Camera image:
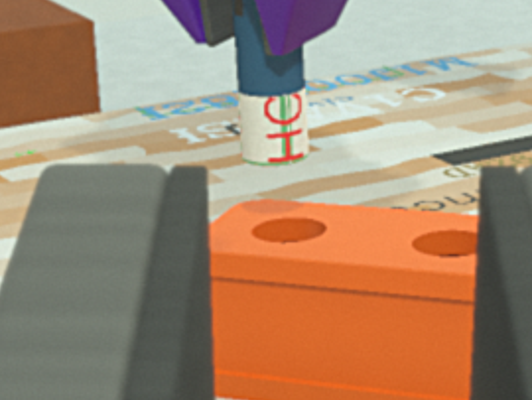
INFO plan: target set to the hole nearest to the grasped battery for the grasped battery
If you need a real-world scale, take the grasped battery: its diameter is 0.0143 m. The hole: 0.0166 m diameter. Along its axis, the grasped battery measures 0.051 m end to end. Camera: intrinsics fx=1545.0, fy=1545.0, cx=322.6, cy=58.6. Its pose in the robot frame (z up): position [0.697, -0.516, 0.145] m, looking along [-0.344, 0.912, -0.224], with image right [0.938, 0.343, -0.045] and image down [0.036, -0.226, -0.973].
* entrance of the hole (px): (288, 229)
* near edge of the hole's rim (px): (289, 242)
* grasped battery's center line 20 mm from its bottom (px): (270, 66)
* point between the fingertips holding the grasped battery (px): (266, 37)
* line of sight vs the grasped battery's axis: 73.4°
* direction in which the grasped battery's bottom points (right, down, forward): [0.05, 0.97, 0.23]
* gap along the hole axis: 17.5 mm
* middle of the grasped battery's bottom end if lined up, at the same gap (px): (284, 152)
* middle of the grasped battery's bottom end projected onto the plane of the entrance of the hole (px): (279, 235)
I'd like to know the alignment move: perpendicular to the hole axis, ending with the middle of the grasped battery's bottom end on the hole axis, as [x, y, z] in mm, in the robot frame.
[0.7, 3.8, 0.0]
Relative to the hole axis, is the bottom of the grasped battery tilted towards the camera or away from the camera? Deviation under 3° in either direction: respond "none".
none
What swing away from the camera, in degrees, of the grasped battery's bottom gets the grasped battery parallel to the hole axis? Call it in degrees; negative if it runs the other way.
-0.1
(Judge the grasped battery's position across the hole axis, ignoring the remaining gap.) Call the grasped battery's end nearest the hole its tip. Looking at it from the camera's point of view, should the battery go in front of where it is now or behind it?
behind
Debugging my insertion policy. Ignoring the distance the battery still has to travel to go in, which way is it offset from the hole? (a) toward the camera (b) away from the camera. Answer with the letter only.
a
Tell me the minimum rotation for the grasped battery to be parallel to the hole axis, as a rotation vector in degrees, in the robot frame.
[0, 0, 0]
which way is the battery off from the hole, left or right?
left
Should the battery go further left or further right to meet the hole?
right
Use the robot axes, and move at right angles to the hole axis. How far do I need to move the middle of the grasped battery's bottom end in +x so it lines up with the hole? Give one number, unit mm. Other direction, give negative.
0.7
